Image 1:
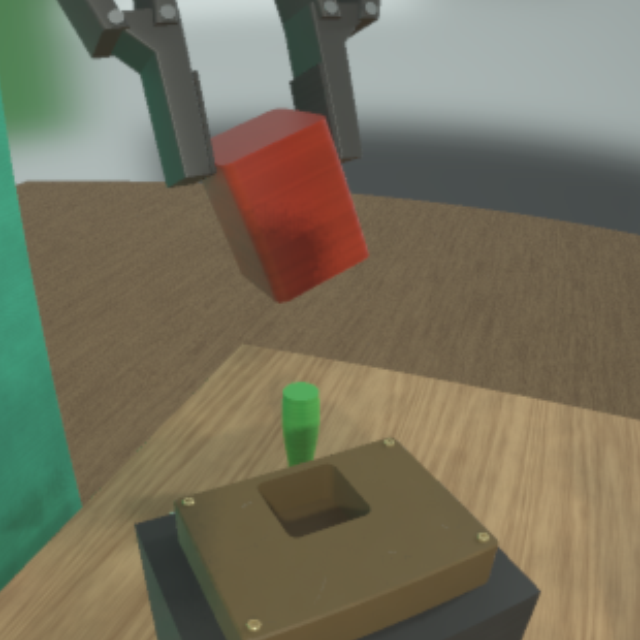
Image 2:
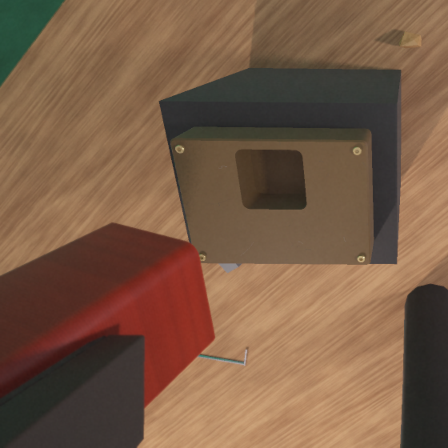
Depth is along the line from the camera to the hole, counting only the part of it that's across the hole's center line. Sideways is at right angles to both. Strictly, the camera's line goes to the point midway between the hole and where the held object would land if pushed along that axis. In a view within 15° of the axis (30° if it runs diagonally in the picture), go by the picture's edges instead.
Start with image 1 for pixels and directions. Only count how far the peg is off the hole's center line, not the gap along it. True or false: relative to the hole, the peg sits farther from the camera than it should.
True

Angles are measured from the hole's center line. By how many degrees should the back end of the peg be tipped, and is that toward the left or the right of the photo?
17°, toward the right.

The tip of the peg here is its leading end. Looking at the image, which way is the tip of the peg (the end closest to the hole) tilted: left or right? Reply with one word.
right

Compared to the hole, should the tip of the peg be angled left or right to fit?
Left.

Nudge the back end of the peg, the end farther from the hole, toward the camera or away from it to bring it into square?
Away from it

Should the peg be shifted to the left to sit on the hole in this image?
No

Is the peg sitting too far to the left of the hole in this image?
Yes

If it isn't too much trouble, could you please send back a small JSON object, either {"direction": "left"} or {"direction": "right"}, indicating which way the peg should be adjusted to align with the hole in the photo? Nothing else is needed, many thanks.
{"direction": "right"}
